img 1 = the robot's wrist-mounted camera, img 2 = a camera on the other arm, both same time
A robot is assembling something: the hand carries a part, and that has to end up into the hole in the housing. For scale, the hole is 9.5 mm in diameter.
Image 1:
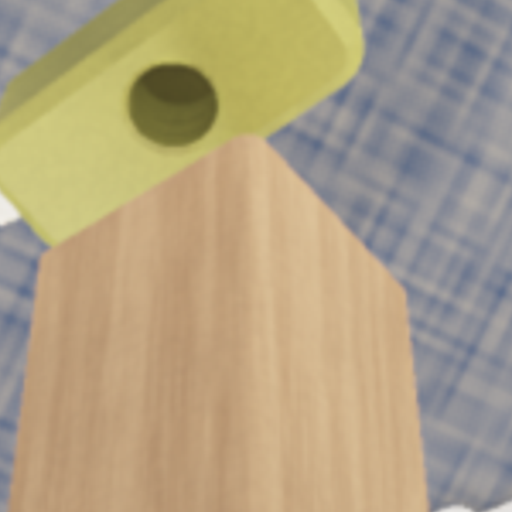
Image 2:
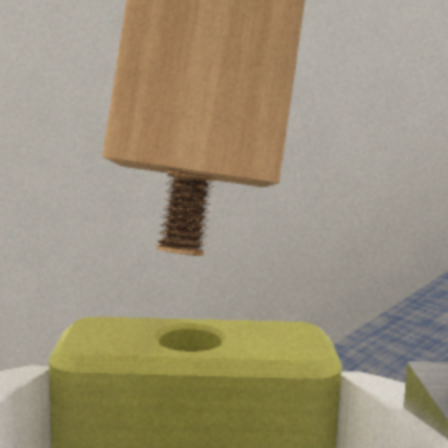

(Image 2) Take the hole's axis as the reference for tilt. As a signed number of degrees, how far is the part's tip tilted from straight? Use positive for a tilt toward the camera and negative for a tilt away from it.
+12°

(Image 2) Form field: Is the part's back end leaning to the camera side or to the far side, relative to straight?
The back end leans 12° to the far side.

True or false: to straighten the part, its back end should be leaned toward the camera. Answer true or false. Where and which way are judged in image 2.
true

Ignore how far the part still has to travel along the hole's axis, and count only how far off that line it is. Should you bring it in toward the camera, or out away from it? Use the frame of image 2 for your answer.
In toward the camera

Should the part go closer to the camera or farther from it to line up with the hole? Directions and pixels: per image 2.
Closer

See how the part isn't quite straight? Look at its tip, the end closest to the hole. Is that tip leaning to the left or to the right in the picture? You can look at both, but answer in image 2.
Left

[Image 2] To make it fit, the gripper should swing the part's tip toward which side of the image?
Right

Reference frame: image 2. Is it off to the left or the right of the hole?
left

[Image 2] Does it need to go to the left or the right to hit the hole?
right
